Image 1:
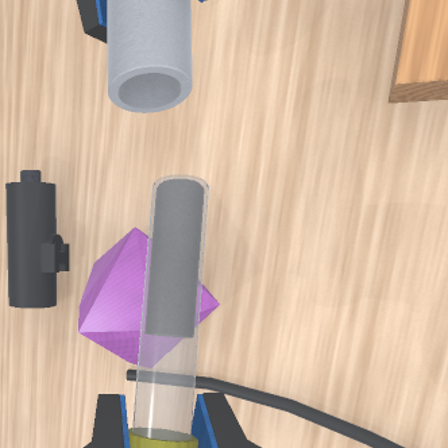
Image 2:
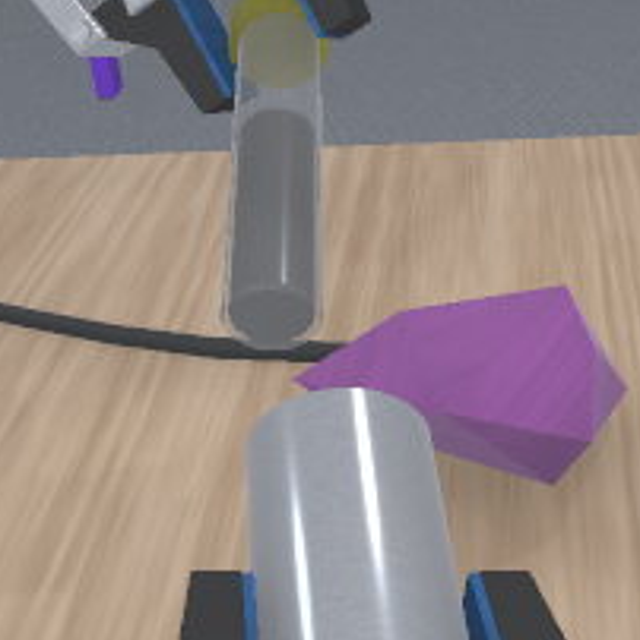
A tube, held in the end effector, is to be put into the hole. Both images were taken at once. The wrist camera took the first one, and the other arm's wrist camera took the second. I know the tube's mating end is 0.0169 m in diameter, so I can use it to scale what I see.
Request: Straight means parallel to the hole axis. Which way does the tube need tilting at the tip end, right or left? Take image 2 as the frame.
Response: Right
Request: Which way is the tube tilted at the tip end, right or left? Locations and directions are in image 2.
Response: Left
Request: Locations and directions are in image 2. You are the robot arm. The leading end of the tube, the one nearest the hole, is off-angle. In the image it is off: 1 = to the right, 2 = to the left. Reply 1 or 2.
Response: 2
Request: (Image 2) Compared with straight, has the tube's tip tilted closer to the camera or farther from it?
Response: Farther from the camera.
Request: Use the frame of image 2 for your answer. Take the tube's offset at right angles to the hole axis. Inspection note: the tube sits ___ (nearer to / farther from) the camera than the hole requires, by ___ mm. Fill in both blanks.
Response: Farther from, 4 mm
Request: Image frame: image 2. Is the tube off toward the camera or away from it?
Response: away
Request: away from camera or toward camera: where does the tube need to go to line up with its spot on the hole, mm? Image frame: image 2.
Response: toward camera, 4 mm
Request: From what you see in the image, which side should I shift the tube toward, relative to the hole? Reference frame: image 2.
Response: The right
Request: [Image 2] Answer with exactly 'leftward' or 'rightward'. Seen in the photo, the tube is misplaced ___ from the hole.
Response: leftward
